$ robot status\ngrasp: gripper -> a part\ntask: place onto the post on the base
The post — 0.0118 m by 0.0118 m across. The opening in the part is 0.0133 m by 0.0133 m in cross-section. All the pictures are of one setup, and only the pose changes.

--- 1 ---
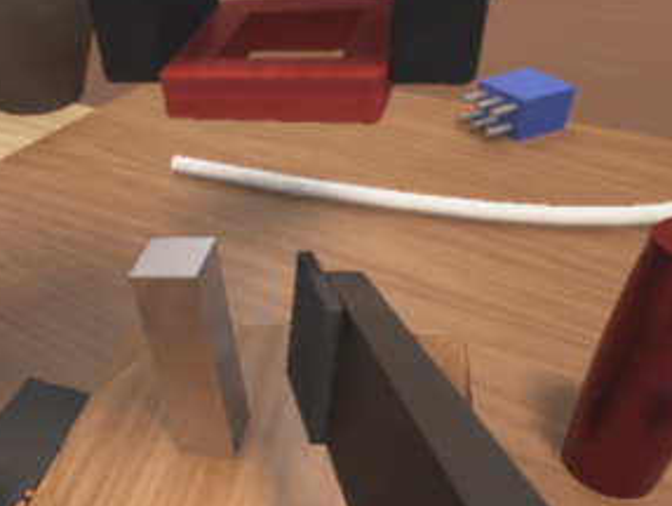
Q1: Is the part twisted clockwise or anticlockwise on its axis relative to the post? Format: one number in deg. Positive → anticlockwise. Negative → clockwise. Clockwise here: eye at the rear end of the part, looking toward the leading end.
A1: -3.5
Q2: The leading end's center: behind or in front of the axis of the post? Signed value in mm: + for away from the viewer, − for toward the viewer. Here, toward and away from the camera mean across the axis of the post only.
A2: -24.0
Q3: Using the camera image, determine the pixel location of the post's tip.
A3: (172, 256)

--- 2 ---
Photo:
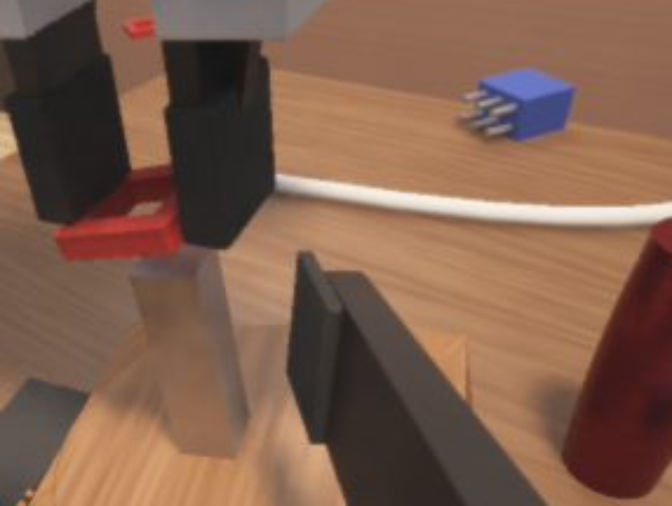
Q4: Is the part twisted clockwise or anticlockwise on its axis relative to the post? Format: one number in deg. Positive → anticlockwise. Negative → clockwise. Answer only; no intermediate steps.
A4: -9.2
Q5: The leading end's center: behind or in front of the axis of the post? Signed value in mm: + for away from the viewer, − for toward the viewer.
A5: +1.0
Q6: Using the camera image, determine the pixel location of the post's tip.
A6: (172, 256)

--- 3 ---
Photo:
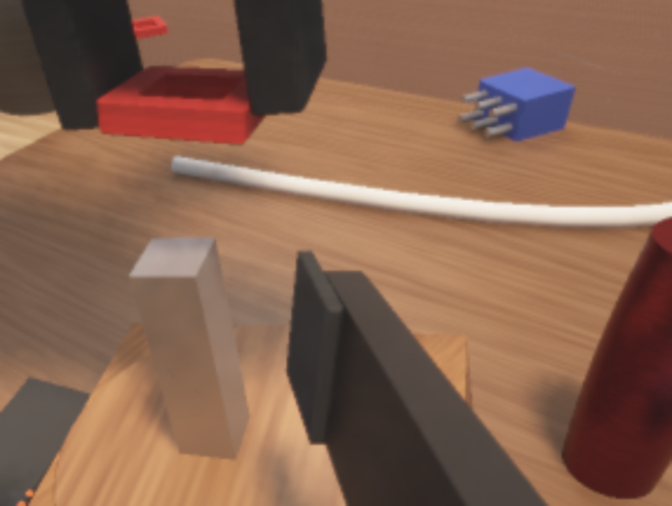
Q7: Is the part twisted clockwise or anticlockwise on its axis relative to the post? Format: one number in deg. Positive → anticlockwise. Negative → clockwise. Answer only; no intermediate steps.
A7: -0.5
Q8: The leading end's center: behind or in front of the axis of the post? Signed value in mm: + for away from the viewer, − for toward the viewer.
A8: +3.8
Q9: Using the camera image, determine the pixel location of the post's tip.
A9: (172, 256)

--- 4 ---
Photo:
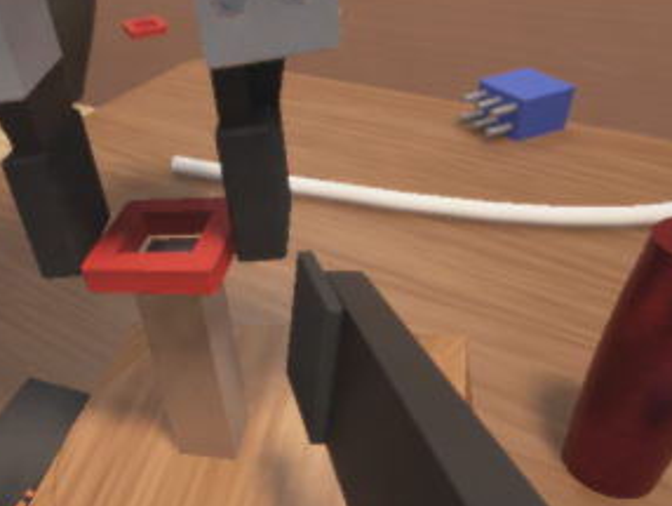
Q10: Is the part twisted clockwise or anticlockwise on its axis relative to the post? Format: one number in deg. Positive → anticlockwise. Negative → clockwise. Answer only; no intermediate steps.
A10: 0.0
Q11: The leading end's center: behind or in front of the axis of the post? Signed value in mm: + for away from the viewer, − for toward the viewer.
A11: 0.0
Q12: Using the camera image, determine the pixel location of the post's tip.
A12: (172, 256)

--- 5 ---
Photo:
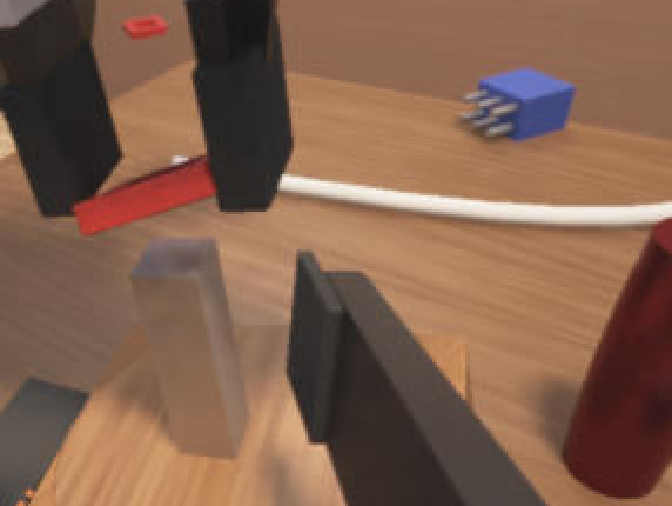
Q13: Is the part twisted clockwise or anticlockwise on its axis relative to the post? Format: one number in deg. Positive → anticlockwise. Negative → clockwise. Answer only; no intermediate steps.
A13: +4.0
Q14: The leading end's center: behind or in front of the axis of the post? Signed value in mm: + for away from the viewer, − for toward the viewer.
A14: -0.7
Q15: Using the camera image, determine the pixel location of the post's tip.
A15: (172, 256)

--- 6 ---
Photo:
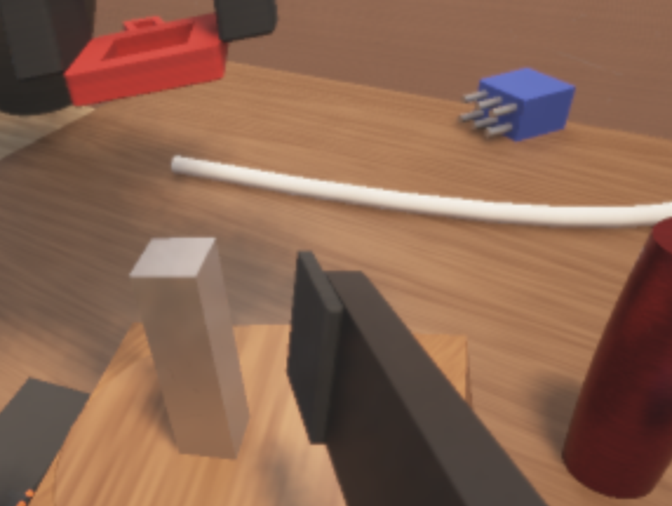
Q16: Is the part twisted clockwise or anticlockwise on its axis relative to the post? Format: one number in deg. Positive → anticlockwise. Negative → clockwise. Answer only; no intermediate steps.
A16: +13.2
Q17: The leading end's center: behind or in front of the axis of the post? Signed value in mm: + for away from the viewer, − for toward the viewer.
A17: +7.5
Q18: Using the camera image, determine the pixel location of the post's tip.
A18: (172, 256)

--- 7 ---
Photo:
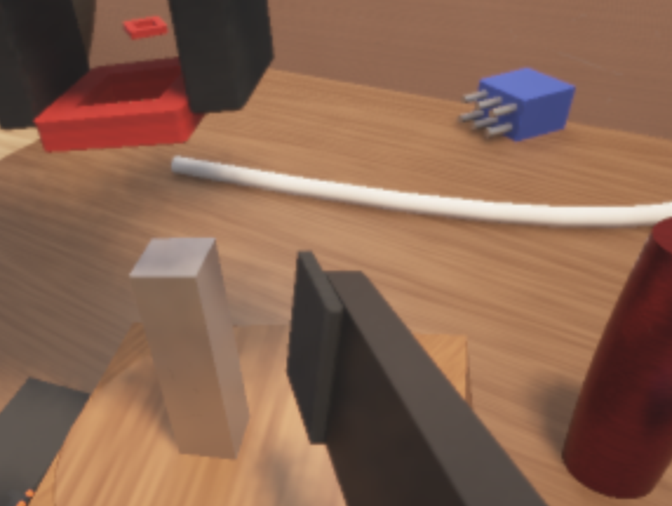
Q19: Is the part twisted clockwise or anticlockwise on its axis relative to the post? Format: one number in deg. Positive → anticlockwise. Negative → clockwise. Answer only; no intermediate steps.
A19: 0.0
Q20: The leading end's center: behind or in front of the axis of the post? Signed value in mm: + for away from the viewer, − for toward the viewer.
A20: 0.0
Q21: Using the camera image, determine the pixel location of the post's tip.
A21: (172, 256)

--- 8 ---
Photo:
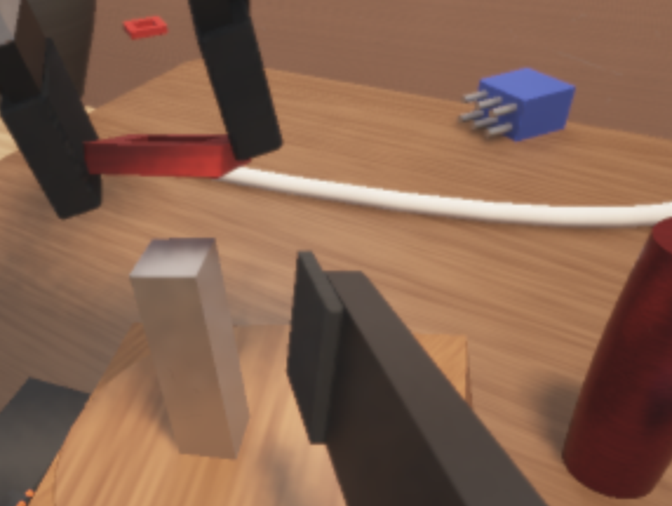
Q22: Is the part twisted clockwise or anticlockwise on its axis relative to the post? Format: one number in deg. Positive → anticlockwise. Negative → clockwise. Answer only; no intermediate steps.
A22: +2.1
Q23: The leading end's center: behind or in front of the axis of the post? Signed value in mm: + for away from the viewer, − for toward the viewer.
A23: +6.6
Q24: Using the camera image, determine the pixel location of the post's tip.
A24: (172, 256)
